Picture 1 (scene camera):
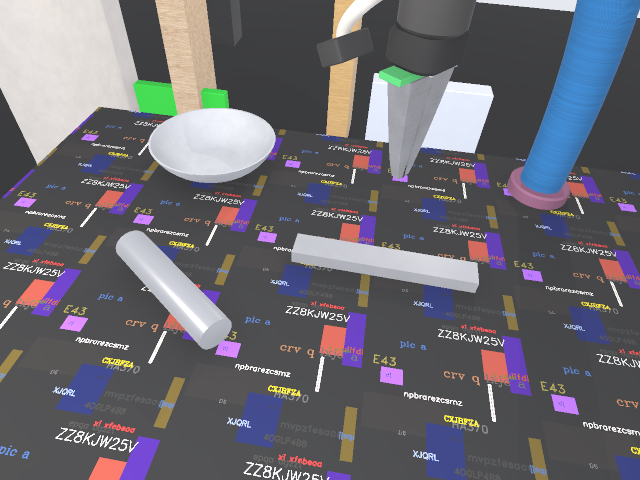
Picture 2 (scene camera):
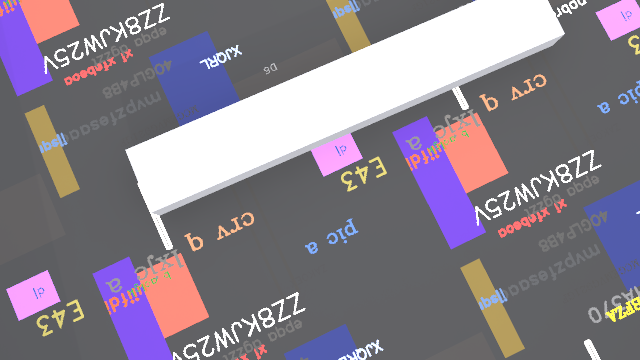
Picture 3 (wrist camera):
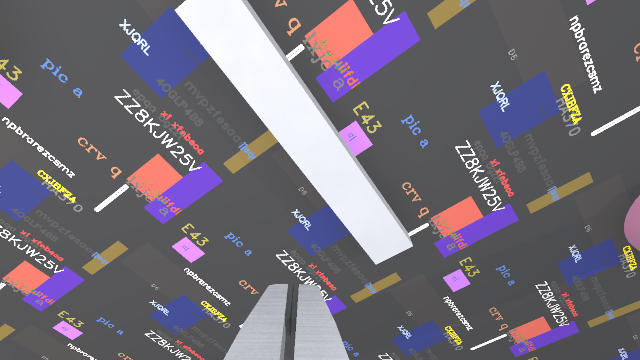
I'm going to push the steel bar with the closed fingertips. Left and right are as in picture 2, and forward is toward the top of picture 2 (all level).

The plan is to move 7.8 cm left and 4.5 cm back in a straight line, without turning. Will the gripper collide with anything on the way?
No.
